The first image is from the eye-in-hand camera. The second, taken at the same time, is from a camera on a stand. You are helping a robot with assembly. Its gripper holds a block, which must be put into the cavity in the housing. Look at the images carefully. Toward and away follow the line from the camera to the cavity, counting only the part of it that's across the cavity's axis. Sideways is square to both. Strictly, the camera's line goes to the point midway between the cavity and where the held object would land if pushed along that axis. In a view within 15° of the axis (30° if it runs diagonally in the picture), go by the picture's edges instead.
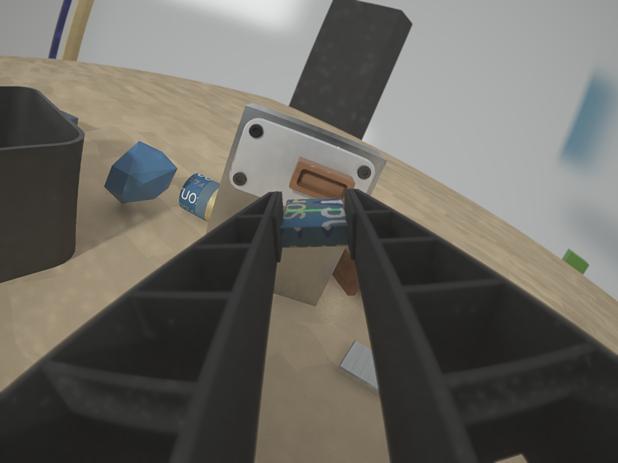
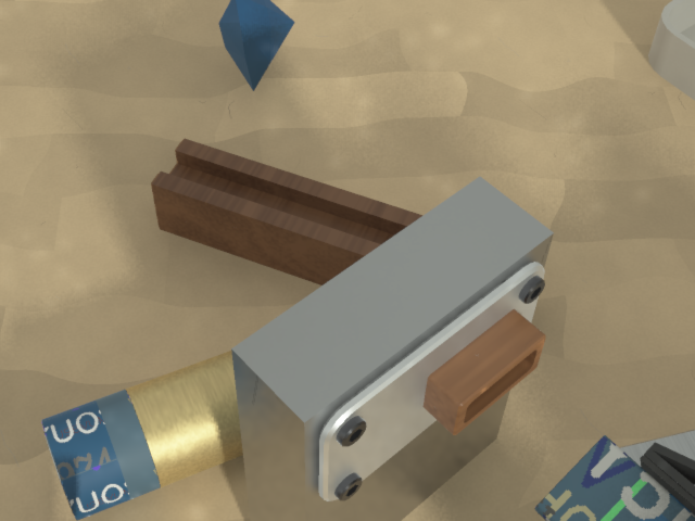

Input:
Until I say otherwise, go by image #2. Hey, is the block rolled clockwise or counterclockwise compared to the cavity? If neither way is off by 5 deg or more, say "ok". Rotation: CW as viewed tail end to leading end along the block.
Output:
Counterclockwise

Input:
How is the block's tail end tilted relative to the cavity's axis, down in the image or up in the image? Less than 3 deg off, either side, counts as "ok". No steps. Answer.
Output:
ok

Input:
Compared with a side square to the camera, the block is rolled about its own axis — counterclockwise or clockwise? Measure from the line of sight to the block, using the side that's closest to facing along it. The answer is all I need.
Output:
Clockwise
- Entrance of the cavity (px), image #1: (322, 185)
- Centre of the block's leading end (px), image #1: (314, 207)
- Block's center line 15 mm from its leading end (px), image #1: (314, 225)
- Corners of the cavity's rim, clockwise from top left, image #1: (302, 167), (348, 185), (341, 202), (295, 184)
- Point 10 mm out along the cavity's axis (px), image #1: (323, 192)
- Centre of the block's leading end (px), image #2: (570, 473)
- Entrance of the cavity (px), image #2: (500, 386)
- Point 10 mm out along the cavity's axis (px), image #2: (538, 418)
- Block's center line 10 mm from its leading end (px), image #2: (610, 510)
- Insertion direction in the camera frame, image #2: [-0.67, -0.59, 0.45]
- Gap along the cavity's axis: 21.4 mm
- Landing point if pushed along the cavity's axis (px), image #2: (489, 401)
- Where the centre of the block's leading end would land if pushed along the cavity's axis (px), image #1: (313, 189)
